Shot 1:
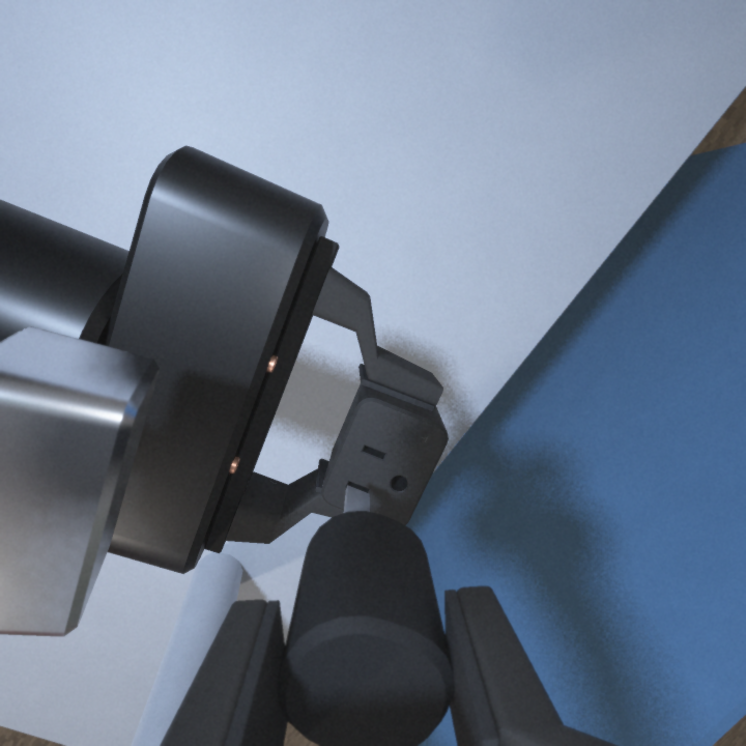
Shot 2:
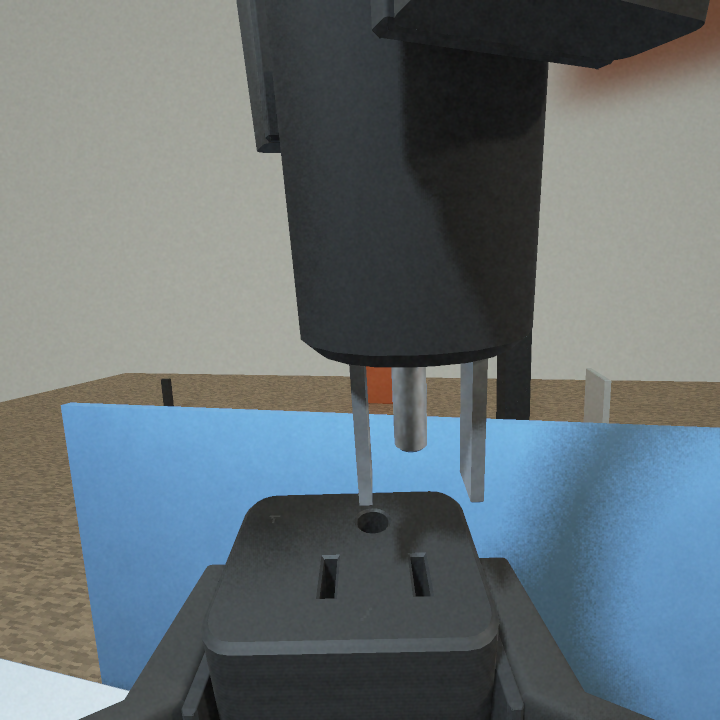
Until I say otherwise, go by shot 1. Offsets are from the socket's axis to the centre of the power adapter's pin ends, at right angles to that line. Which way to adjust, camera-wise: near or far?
Near.

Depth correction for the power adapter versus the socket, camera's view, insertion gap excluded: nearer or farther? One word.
nearer

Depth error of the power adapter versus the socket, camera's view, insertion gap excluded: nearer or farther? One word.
farther

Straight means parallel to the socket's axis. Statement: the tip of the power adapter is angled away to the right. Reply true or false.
false

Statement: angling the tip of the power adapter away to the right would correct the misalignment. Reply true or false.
true

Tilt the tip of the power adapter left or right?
Right

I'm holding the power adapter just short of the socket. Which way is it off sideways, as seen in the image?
Left.

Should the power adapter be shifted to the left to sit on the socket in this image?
No
